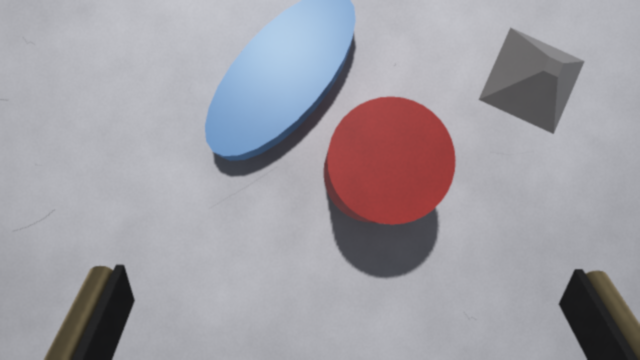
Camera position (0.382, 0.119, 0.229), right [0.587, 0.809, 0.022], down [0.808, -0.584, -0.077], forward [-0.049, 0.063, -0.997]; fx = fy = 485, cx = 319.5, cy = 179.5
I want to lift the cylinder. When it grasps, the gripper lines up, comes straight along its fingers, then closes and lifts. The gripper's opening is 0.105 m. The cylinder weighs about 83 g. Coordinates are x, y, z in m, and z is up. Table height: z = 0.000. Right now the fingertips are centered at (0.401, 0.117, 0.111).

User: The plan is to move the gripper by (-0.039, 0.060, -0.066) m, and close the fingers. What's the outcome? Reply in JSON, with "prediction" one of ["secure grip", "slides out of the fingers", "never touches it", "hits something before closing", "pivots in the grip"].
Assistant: {"prediction": "slides out of the fingers"}

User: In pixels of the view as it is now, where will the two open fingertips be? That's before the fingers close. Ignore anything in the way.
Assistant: (265, 83) and (534, 87)

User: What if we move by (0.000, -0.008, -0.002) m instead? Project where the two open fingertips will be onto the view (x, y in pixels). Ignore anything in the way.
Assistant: (107, 300) and (536, 303)

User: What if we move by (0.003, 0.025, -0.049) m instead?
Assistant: (249, 225) and (551, 228)

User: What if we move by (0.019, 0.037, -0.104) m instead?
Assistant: (306, 237) and (534, 240)
